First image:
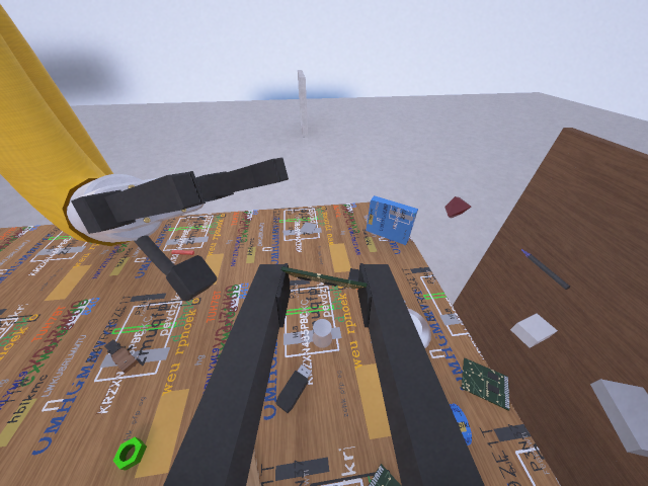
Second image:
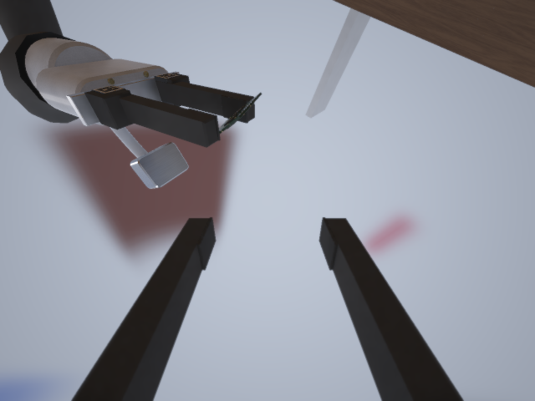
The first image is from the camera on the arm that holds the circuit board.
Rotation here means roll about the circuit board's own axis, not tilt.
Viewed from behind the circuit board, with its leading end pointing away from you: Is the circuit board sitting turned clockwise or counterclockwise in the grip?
Clockwise
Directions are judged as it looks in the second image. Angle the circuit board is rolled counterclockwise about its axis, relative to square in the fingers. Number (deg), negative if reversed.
11
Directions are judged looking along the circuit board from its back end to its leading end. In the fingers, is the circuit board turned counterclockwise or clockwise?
Clockwise
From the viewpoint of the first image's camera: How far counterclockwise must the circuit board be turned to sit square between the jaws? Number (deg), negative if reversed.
11
